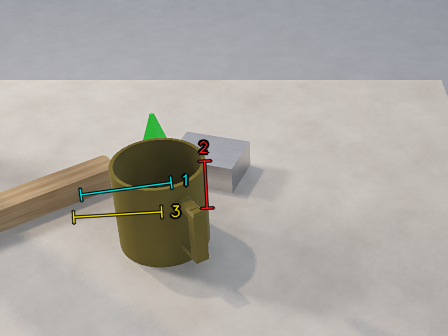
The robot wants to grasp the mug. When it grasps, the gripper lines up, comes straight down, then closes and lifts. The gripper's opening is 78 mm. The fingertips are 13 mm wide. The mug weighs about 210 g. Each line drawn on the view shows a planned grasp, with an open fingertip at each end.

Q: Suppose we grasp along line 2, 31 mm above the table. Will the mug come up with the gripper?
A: No.
